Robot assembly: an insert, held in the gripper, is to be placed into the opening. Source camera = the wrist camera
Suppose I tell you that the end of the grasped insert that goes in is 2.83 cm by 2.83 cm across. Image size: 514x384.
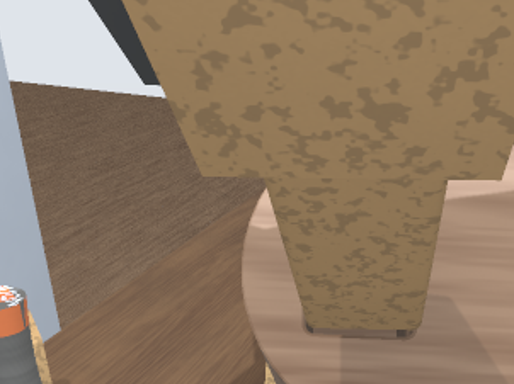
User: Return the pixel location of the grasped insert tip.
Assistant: (365, 275)
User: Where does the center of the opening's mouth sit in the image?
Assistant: (361, 282)
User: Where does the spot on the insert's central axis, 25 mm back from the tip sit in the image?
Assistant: (363, 228)
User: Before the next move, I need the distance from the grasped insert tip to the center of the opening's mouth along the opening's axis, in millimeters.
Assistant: 12
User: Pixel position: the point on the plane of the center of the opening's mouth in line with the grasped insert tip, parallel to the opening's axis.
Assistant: (363, 290)
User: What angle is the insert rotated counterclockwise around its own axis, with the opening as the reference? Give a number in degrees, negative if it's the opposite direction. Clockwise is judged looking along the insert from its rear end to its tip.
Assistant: 0.0
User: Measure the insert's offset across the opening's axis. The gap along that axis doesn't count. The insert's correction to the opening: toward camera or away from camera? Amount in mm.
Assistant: Away from camera, 2 mm.
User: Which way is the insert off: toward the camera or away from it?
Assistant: Toward the camera, 2 mm.
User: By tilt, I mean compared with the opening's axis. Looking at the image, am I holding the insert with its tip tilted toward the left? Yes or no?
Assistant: No
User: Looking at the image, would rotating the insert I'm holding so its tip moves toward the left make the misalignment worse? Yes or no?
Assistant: No
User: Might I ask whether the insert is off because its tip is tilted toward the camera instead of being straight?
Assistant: Yes
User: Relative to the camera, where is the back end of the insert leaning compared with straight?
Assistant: Away from the camera
